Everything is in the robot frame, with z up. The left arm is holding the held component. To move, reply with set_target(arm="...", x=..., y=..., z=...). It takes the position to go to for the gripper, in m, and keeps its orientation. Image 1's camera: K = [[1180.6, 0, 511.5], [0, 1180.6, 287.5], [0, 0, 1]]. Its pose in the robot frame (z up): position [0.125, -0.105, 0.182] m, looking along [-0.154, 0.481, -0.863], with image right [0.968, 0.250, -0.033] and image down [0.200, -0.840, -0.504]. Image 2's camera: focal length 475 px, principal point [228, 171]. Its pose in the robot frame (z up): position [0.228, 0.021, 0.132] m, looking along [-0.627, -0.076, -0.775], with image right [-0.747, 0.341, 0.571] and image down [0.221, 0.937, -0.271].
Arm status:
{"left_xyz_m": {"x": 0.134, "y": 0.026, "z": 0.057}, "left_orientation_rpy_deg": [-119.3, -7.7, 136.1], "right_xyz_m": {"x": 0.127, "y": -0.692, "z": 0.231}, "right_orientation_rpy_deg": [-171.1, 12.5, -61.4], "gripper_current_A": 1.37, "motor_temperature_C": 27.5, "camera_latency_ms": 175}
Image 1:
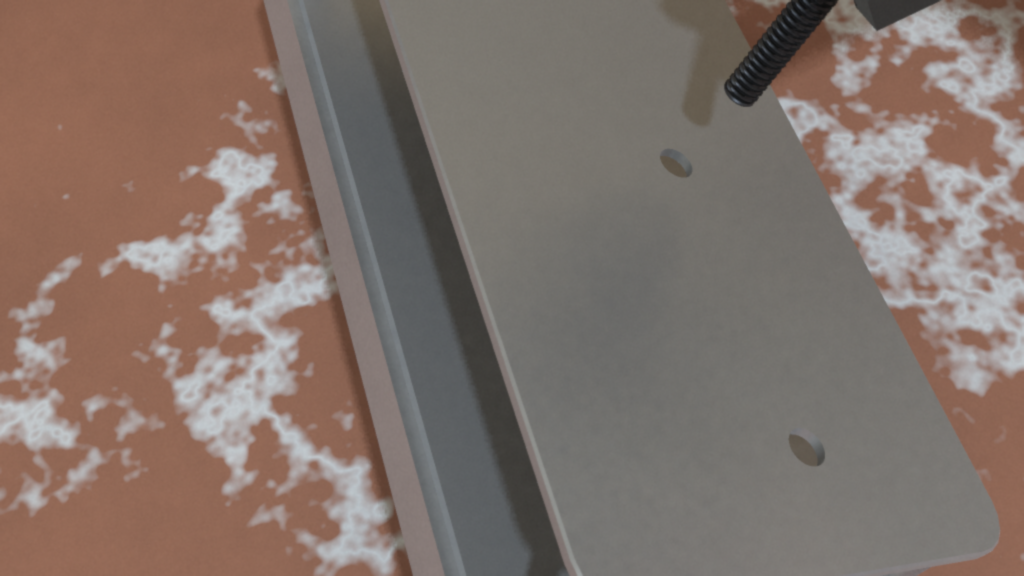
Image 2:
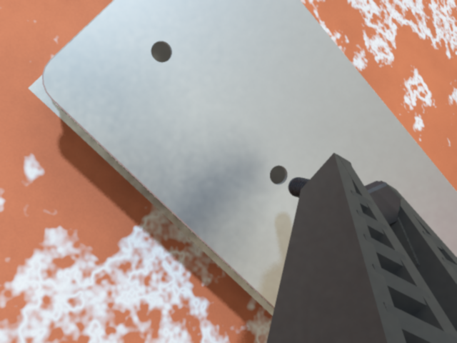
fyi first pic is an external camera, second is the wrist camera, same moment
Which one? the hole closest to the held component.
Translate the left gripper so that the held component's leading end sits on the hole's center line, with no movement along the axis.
set_target(arm="left", x=0.133, y=0.024, z=0.058)
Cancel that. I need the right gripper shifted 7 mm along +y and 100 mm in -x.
set_target(arm="right", x=0.027, y=-0.685, z=0.231)
